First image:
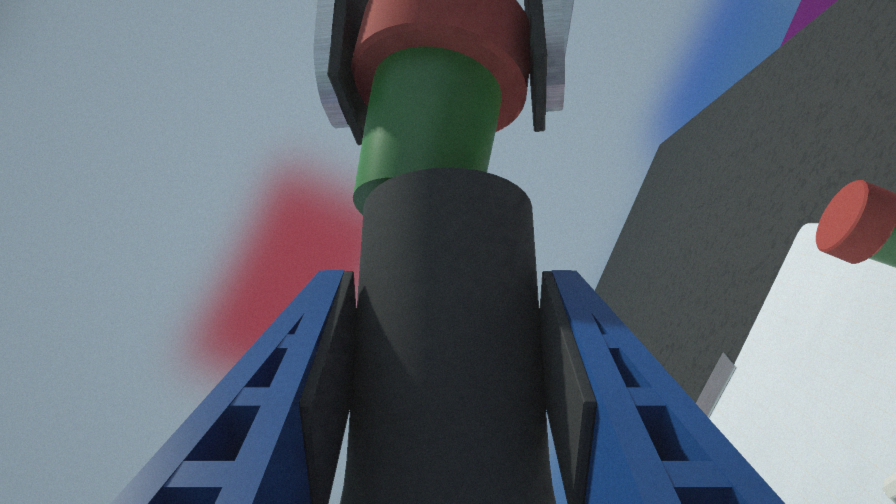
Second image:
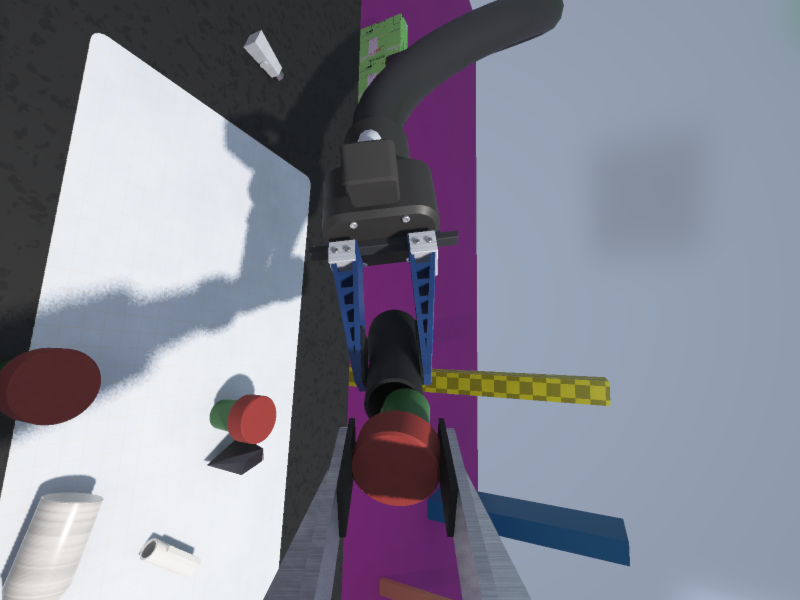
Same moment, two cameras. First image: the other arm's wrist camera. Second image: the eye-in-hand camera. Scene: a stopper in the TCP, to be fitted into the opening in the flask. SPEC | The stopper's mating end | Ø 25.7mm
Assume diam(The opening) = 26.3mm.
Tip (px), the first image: (415,210)
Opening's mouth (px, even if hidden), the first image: (447,214)
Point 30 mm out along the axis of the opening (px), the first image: (447,83)
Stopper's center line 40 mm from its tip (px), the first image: (446,43)
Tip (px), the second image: (406,409)
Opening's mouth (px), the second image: (394,404)
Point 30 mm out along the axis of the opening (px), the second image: (394,445)
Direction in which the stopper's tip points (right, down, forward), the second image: [0.13, -0.30, 0.94]
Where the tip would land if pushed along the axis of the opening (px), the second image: (406,406)
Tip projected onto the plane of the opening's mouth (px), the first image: (414,219)
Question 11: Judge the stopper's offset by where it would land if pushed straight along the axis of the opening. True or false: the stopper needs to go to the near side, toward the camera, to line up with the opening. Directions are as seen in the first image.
True
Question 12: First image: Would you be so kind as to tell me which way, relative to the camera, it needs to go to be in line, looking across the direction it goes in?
Toward the camera
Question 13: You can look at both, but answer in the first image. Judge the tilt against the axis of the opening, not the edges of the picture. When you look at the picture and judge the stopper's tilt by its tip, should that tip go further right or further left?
The tip should go further right.
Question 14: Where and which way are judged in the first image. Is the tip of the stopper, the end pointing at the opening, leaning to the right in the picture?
No
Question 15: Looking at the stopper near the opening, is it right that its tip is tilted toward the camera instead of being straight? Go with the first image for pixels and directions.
No
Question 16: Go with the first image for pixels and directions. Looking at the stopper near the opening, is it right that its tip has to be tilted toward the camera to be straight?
Yes
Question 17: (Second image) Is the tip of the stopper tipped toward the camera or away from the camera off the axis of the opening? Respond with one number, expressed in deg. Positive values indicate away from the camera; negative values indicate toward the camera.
1
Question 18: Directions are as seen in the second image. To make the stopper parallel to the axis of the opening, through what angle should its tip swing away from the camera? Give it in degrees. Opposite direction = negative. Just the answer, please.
-1
